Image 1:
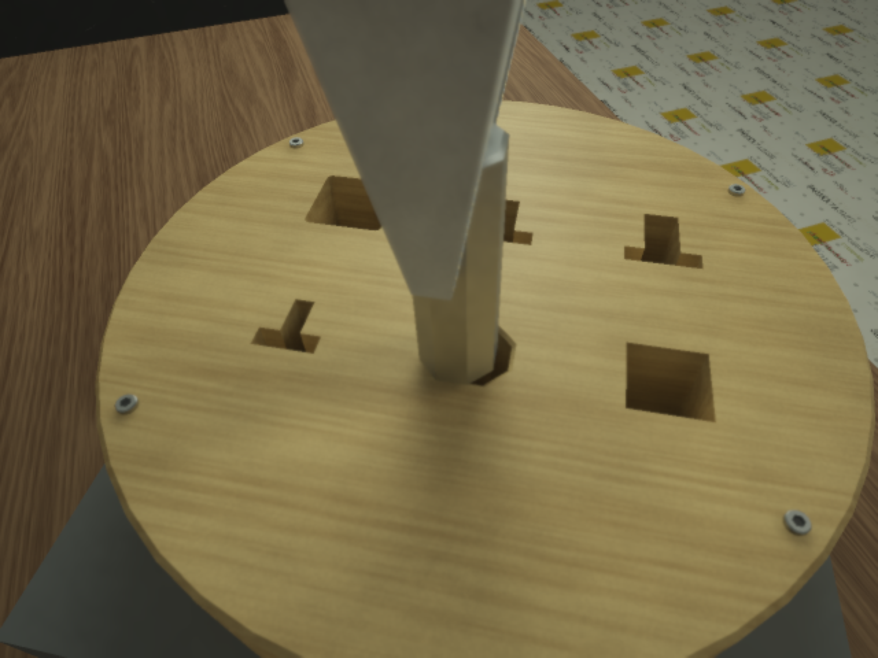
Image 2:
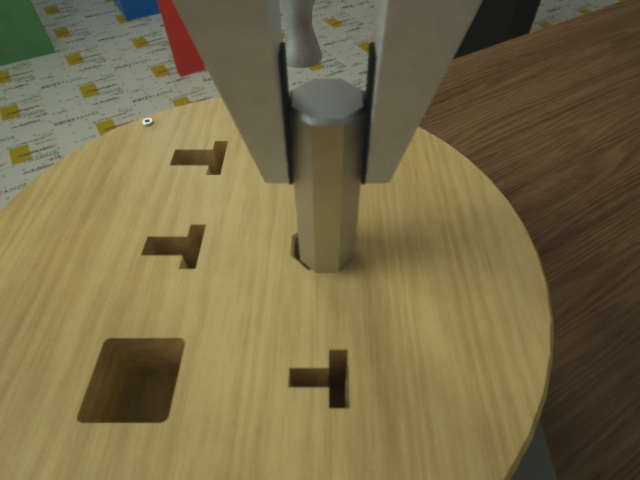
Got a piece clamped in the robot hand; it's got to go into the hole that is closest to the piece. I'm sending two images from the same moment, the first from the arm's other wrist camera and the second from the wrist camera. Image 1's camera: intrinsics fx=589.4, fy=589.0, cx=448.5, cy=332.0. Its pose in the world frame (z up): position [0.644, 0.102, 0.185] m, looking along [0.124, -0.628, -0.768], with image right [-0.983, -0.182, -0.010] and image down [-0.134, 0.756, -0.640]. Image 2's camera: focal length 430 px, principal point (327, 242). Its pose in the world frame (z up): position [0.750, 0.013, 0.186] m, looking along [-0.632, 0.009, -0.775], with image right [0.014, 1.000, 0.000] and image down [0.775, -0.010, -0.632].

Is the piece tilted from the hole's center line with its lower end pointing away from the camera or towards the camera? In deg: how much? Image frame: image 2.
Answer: Away, 1 degree

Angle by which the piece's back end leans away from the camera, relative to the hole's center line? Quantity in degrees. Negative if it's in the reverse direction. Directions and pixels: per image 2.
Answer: -1

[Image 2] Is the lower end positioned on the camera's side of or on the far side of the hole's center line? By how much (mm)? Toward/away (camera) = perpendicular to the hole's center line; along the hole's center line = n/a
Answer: Camera's side, 3.3 mm

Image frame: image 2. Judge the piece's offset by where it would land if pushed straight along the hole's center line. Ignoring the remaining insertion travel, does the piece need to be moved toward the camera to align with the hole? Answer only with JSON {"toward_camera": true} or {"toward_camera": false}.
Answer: {"toward_camera": false}

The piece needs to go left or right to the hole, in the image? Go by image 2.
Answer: Left

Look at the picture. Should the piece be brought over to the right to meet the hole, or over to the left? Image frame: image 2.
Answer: left
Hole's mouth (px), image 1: (473, 350)
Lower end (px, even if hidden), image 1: (458, 355)
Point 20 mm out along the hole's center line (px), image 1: (475, 295)
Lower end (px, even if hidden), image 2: (327, 252)
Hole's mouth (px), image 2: (320, 245)
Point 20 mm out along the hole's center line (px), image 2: (319, 205)
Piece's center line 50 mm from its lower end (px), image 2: (327, 134)
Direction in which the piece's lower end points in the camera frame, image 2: [0.00, 0.62, 0.79]
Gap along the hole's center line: 0.3 mm
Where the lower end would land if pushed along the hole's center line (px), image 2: (327, 253)
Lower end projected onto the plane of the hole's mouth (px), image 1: (458, 355)
